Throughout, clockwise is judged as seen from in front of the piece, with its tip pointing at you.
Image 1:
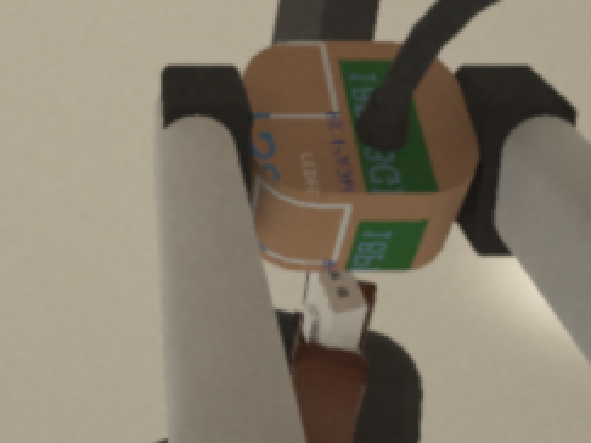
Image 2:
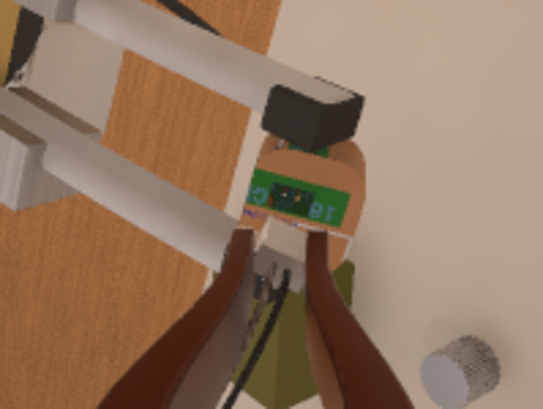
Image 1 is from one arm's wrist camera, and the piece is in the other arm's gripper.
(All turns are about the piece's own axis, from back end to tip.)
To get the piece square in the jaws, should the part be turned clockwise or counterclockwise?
Clockwise
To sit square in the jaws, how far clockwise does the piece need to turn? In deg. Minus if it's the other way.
28
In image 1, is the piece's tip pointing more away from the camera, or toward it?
Toward
